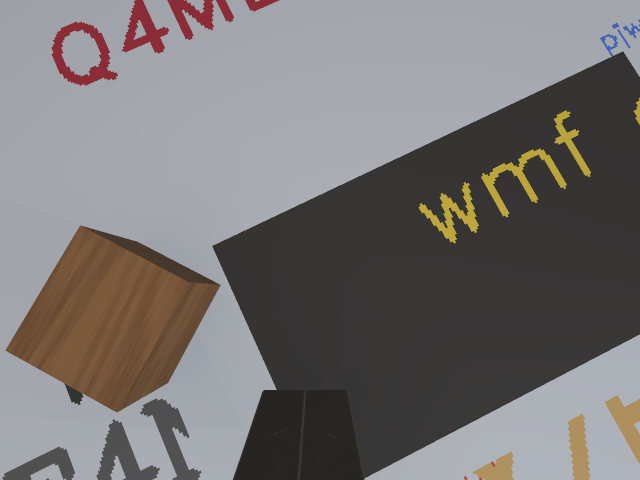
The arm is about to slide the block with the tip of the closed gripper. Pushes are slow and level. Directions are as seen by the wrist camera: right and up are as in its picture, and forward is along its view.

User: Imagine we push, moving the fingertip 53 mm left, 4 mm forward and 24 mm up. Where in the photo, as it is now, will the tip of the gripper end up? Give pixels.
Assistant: (88, 328)

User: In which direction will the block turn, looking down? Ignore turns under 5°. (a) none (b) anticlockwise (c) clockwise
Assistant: c
